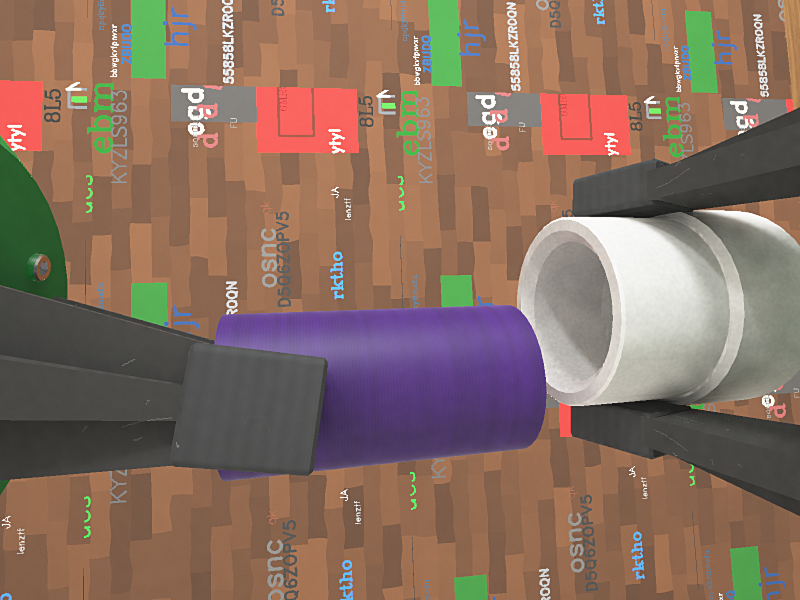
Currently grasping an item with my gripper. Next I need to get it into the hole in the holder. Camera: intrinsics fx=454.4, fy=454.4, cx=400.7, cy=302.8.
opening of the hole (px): (559, 311)
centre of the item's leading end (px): (509, 375)
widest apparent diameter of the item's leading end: 145 px
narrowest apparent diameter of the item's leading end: 63 px
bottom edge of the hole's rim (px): (565, 381)
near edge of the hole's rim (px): (603, 303)
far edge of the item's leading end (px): (482, 372)
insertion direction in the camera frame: [0.98, -0.03, 0.22]
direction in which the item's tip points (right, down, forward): [0.98, -0.03, 0.22]
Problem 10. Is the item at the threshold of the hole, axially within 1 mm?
no
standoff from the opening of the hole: 10 mm
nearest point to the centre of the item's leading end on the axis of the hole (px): (507, 313)
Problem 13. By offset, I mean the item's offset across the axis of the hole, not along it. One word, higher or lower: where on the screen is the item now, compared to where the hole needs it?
lower
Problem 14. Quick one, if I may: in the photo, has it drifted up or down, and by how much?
Down, 11 mm
